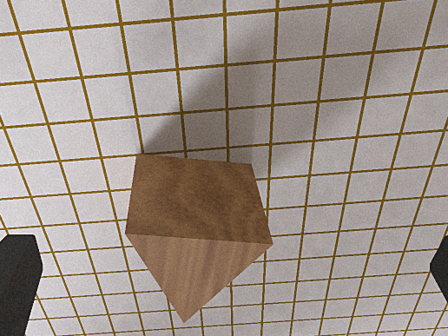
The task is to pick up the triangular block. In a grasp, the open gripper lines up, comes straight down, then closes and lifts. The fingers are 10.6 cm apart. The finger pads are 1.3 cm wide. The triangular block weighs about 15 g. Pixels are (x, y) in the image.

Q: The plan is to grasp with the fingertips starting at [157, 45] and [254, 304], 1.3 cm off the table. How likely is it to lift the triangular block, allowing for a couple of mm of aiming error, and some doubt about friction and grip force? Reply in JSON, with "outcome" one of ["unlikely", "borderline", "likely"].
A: {"outcome": "borderline"}
